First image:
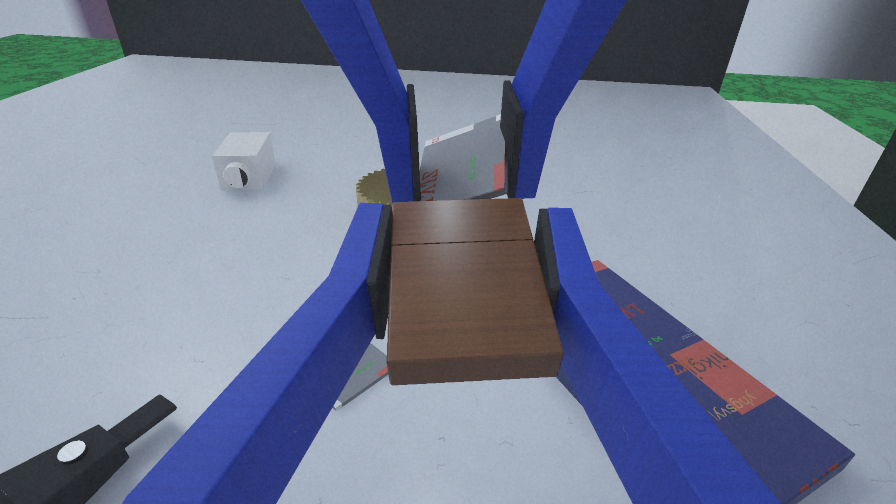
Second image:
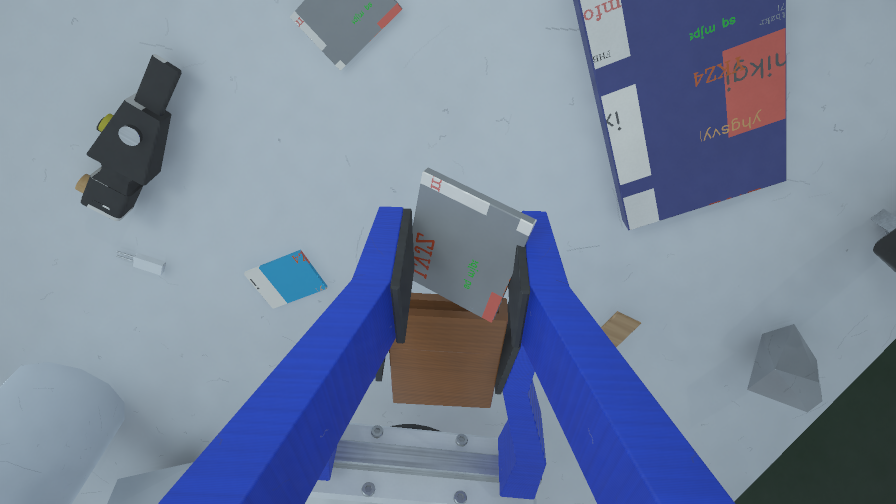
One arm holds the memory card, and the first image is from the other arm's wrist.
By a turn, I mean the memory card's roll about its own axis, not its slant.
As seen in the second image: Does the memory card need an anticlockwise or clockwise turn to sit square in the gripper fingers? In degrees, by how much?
25° anticlockwise
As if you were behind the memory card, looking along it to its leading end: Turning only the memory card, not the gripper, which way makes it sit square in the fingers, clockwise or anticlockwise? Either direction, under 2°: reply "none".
anticlockwise
